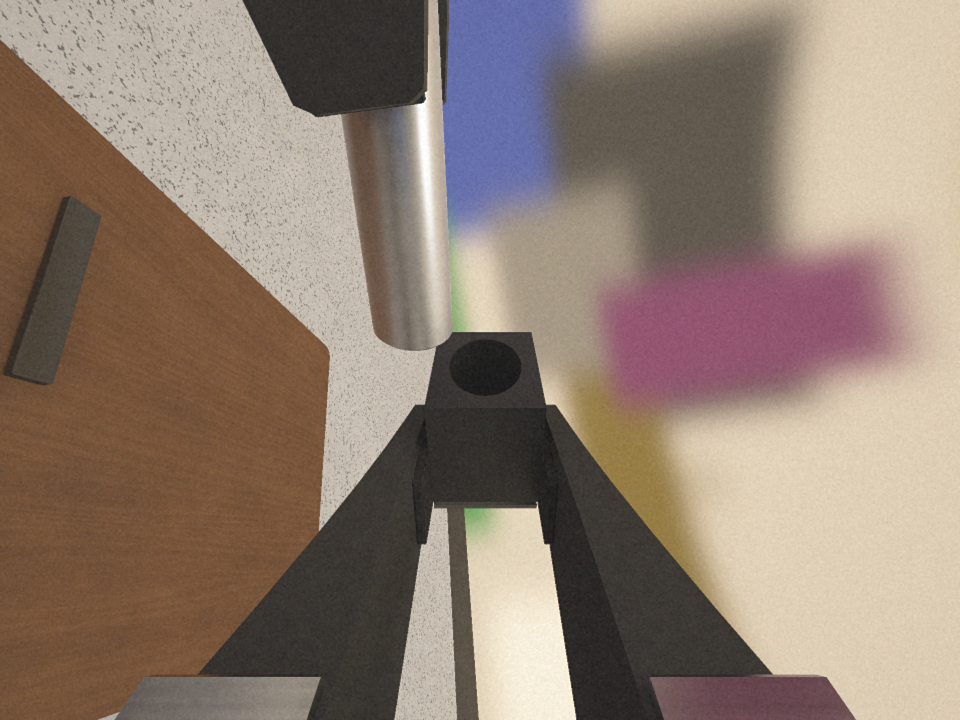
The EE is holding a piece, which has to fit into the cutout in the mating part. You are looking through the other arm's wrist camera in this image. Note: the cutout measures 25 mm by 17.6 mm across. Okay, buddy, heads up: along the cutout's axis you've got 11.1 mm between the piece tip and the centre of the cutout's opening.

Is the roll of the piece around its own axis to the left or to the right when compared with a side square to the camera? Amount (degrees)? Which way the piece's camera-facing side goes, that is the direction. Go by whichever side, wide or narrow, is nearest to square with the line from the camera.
Right, 10°

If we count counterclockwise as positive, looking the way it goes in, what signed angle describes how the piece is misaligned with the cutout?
21°

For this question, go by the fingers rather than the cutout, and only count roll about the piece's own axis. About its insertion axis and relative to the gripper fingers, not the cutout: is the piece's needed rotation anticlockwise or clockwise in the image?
clockwise

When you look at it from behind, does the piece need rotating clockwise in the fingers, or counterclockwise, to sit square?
clockwise

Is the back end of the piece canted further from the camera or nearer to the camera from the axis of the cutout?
Further
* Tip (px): (412, 326)
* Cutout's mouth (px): (485, 364)
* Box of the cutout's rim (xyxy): [449, 339, 521, 395]
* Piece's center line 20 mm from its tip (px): (404, 237)
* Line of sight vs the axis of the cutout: 57°
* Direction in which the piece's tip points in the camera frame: [0.00, 0.87, 0.48]
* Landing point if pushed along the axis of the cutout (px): (417, 367)
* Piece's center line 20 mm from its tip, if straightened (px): (403, 239)
